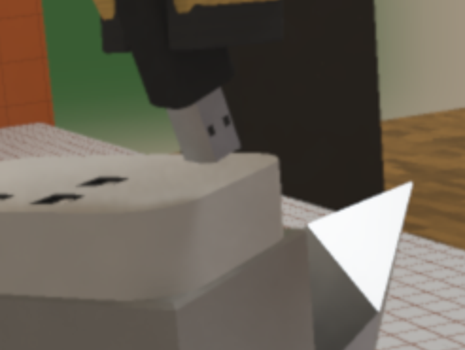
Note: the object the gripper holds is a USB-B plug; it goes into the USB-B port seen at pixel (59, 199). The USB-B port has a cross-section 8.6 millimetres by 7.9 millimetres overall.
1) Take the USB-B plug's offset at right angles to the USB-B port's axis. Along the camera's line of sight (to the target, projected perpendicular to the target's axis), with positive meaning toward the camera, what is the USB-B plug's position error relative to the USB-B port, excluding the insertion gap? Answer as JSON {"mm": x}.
{"mm": 14}
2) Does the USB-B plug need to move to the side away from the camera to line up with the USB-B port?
Yes
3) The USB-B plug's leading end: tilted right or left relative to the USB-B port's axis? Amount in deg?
Right, 14°
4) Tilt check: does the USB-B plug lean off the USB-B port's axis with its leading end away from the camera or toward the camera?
Away
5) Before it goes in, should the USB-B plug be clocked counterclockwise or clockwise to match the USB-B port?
counterclockwise
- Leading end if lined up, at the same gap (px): [54, 157]
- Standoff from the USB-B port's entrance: 8 mm
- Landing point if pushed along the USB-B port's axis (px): [219, 197]
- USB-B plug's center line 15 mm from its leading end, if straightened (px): [208, 65]
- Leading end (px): [215, 152]
